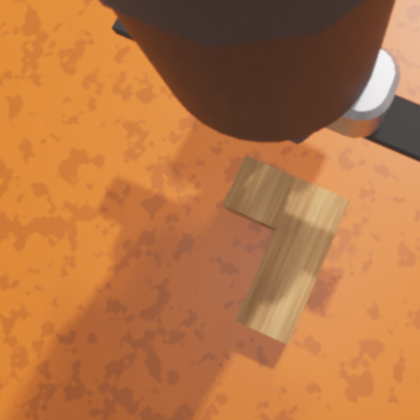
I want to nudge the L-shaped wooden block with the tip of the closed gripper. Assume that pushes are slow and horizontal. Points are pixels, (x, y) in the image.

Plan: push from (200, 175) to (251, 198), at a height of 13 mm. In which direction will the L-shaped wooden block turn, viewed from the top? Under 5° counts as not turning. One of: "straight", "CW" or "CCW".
CW

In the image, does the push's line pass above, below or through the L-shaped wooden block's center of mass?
Above it

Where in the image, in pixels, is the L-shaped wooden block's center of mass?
(285, 241)
